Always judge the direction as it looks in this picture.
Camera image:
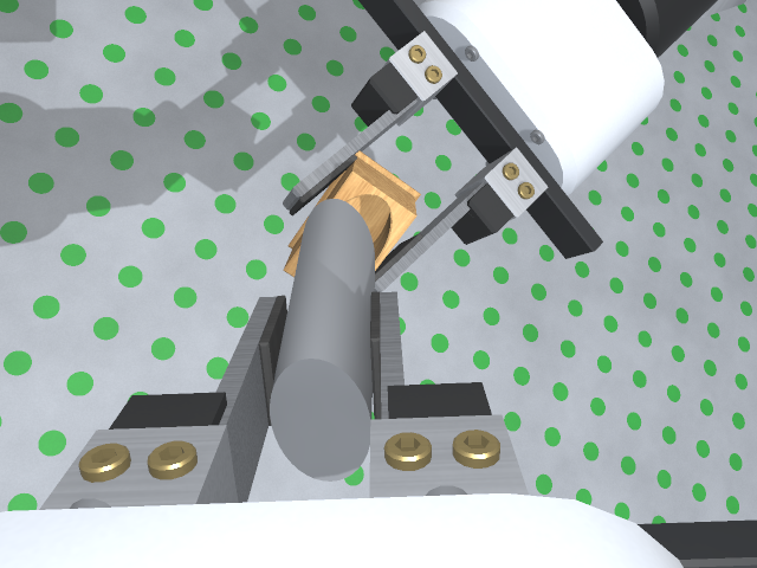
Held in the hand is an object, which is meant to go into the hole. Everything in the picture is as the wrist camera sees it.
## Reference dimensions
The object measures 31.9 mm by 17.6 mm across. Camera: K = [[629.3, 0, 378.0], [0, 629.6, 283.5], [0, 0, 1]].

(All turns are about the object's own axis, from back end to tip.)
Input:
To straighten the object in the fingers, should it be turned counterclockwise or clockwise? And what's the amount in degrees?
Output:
clockwise, 1 deg

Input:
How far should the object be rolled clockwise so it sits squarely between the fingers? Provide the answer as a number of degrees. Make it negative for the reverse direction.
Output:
+1
